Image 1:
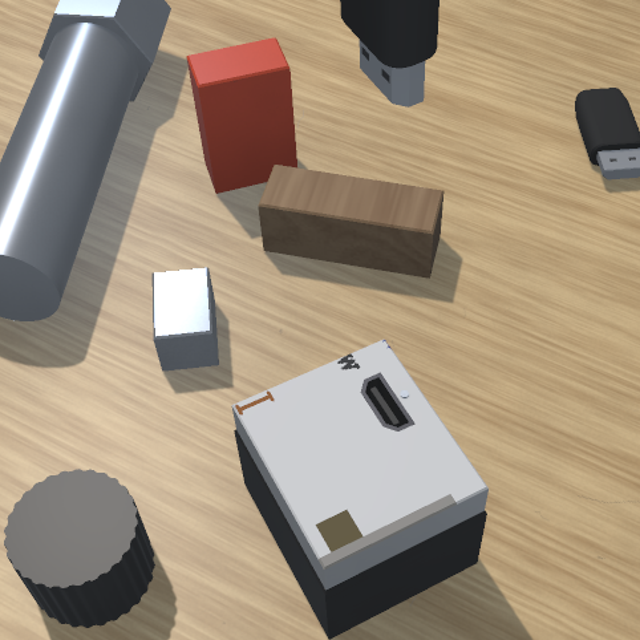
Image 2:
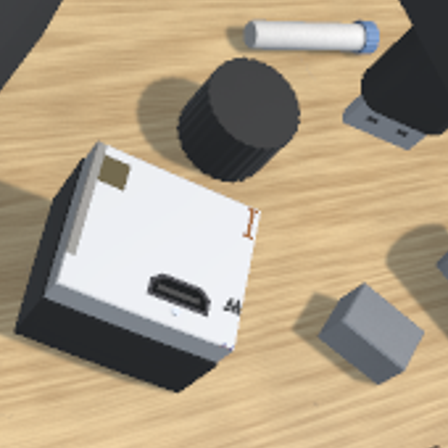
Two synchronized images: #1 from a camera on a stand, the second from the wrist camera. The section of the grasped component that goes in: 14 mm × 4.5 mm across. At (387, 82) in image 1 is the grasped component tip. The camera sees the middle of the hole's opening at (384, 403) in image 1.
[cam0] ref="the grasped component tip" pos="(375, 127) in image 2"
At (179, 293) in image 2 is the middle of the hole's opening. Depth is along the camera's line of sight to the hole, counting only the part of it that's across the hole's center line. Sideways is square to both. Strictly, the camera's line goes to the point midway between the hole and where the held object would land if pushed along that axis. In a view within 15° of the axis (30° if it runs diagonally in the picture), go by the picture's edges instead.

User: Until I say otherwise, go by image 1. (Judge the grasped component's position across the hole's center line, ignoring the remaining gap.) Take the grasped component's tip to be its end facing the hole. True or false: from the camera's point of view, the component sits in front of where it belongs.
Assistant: False

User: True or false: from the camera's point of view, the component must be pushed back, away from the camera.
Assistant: False
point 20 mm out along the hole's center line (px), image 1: (385, 351)
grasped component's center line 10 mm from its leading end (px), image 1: (388, 27)
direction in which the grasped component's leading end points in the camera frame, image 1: [0.01, 0.57, 0.82]
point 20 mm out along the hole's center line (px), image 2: (213, 263)
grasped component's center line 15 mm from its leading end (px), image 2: (421, 87)
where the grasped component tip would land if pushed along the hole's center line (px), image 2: (184, 294)
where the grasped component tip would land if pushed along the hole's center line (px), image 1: (382, 399)
